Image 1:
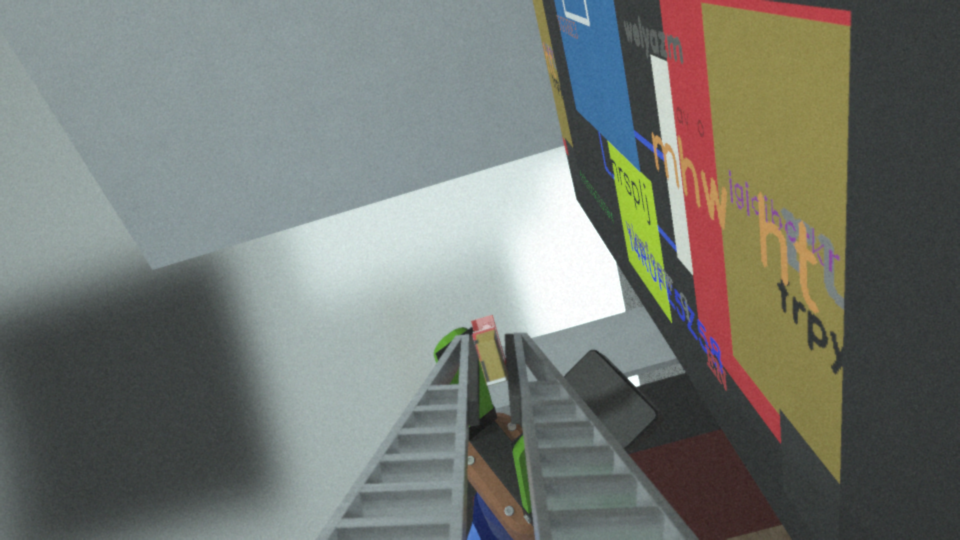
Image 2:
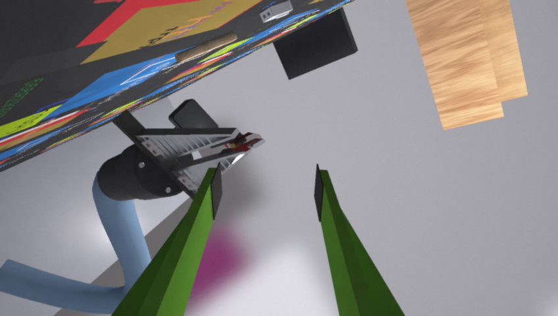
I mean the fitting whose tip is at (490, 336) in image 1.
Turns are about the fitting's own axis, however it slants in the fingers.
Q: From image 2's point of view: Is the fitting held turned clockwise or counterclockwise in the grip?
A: Clockwise
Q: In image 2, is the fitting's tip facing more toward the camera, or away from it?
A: Toward
